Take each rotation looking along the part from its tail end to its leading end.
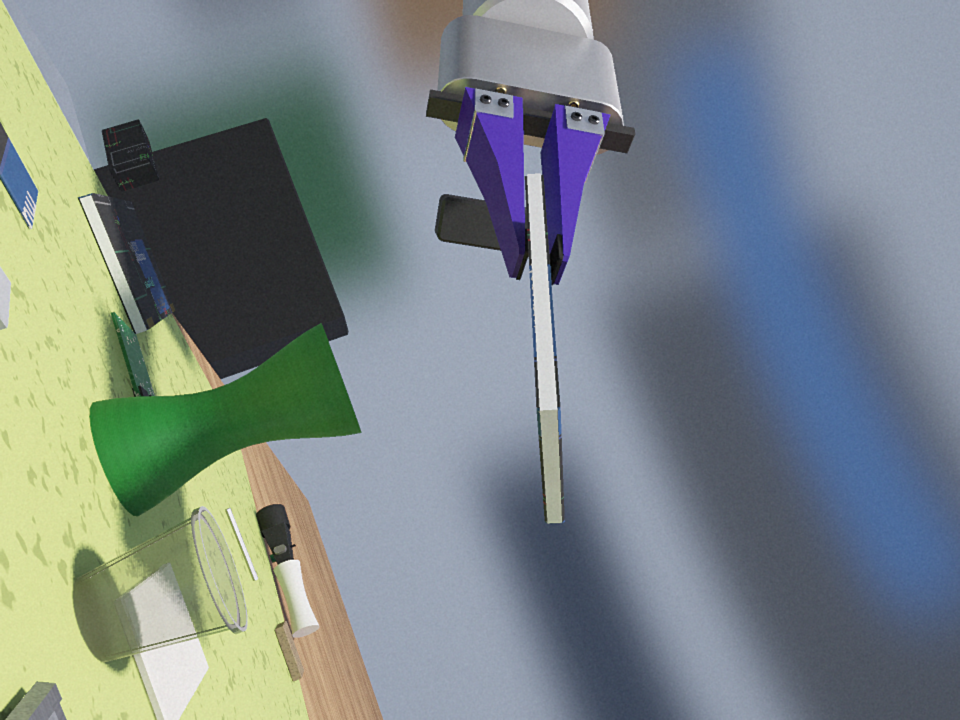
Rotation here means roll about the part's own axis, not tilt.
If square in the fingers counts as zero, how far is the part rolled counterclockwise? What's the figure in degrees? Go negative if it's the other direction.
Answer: -17
